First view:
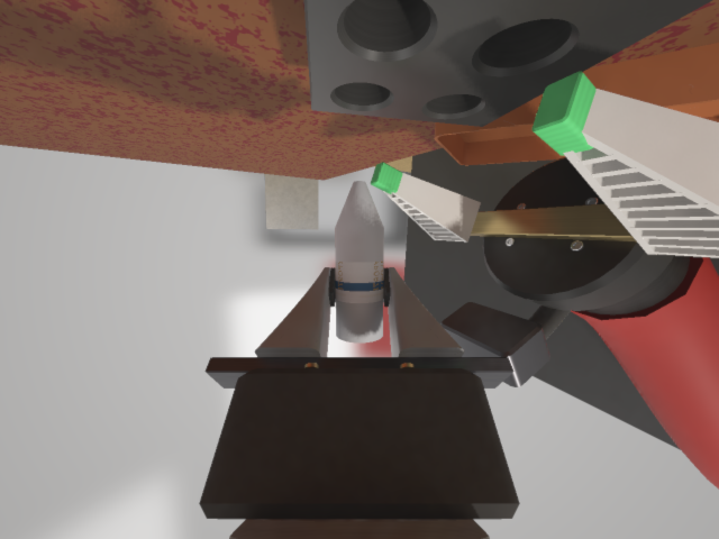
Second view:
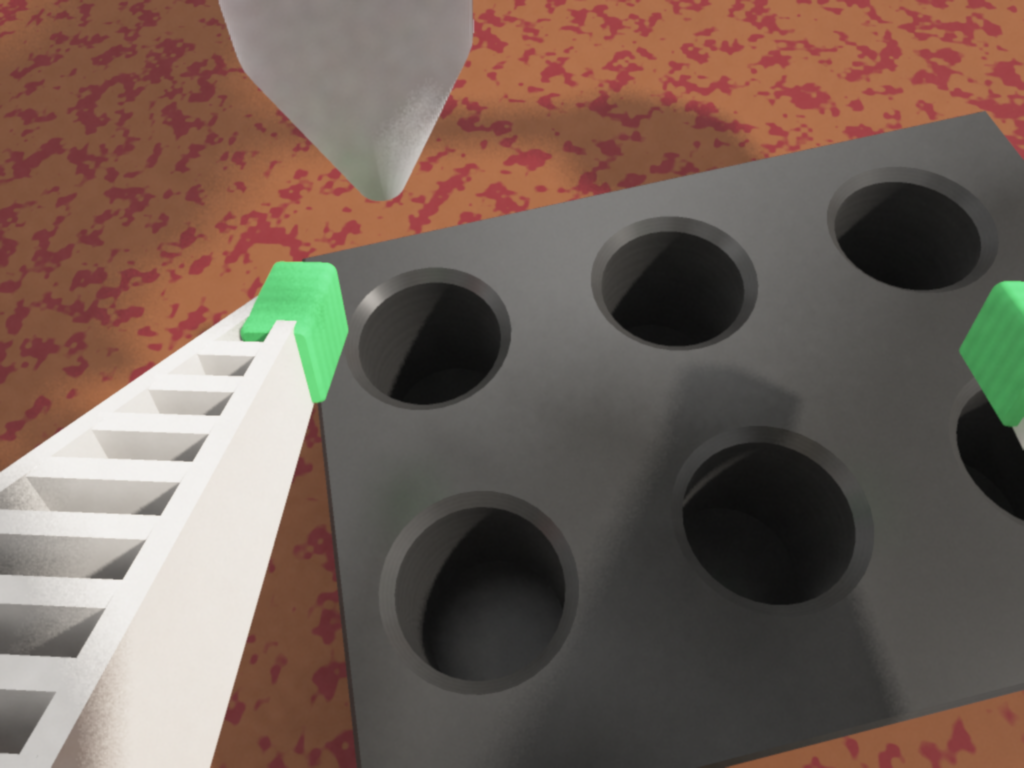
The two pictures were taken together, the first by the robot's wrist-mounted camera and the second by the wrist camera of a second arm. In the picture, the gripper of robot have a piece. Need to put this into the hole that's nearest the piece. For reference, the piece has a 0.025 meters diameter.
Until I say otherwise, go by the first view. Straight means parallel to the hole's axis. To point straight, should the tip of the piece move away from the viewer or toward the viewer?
toward
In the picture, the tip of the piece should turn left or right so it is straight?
right
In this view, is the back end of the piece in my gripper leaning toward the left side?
No
